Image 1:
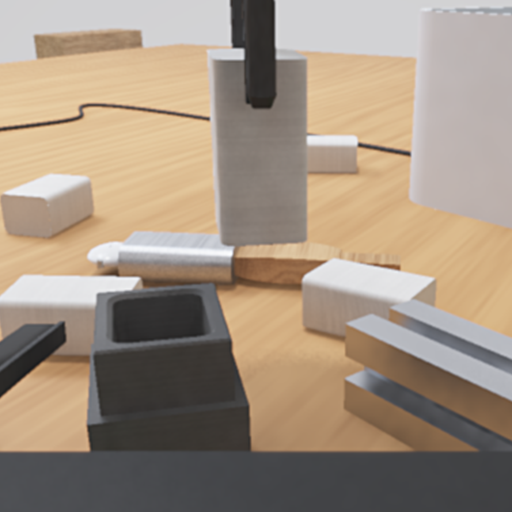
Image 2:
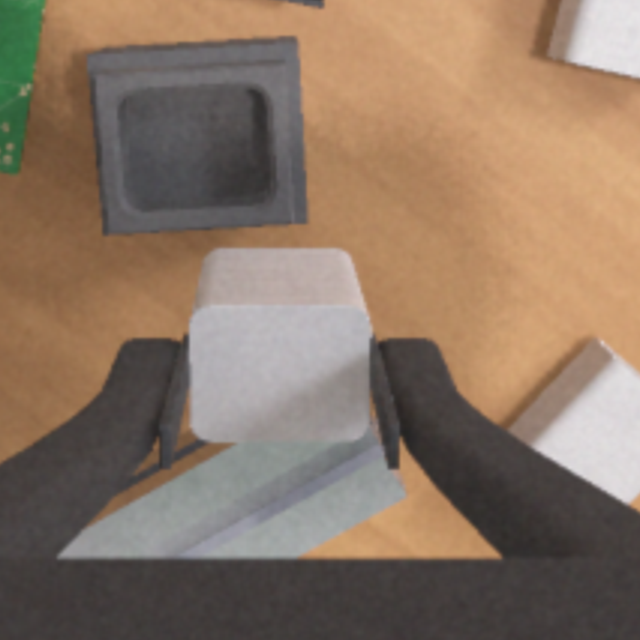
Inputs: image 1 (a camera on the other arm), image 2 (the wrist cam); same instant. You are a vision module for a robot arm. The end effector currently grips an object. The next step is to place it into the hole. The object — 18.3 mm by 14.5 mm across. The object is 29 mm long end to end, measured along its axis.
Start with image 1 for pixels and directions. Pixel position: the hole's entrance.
(159, 313)
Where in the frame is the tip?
(260, 228)
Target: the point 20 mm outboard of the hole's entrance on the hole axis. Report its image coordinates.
(149, 194)
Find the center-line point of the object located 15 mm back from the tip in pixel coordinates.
(257, 142)
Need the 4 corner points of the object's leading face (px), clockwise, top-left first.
(215, 216), (293, 212), (310, 243), (221, 247)
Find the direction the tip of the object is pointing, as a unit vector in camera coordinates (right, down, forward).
[-0.01, 0.92, 0.40]
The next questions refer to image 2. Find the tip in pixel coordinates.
(277, 306)
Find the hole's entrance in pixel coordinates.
(194, 151)
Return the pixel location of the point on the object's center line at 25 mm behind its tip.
(279, 363)
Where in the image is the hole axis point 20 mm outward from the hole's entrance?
(184, 173)
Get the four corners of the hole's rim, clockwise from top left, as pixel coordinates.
(115, 95), (265, 86), (272, 205), (125, 214)
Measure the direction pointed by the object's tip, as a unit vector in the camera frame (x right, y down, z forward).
[-0.01, -0.25, 0.97]
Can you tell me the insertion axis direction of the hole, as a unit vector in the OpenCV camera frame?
[0.00, -0.25, 0.97]
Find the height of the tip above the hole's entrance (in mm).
10.4 mm
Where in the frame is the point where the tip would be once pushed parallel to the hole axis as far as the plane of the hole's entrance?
(277, 287)
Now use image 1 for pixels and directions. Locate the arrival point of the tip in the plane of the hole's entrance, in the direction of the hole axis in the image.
(261, 283)
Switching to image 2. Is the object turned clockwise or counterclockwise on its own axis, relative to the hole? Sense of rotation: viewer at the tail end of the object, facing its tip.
Clockwise
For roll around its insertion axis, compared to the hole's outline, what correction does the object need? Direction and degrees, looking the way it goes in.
Counterclockwise 3°
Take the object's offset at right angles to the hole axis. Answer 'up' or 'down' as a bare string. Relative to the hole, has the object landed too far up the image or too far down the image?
down
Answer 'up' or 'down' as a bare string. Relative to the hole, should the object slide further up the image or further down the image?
up
